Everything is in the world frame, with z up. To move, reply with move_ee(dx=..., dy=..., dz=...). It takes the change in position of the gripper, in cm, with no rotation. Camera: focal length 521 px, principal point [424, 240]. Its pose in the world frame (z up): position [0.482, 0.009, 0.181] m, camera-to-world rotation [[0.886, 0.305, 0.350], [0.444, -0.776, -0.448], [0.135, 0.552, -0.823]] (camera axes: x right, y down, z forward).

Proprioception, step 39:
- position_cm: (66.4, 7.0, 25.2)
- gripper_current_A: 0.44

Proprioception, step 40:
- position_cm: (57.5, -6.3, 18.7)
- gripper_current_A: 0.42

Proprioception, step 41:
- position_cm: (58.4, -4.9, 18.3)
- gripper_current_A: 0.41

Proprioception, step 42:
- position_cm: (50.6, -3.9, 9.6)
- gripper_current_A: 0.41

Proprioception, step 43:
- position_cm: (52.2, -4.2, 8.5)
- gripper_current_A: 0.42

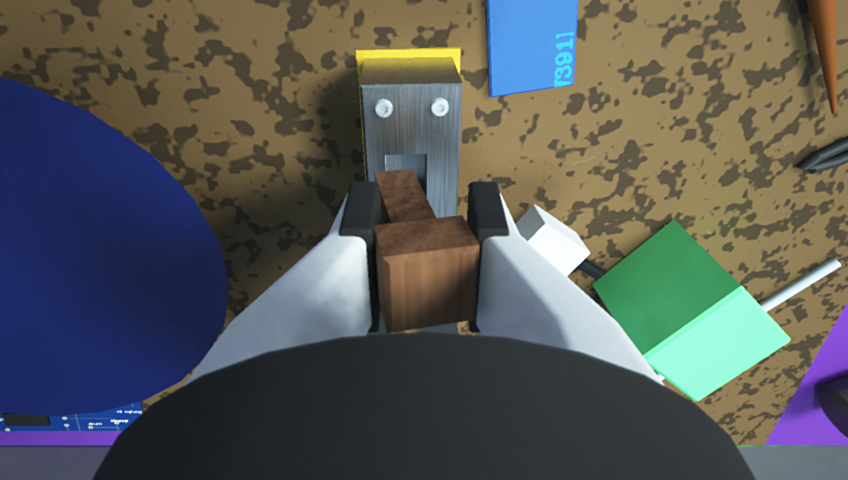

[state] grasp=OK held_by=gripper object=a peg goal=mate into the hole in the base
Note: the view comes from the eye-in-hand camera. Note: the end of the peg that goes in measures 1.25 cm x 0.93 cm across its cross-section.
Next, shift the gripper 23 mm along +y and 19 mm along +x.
move_ee(dx=1.9, dy=2.3, dz=0.0)

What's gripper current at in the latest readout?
0.42 A

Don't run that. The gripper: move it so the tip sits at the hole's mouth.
move_ee(dx=0.5, dy=0.0, dz=-1.1)
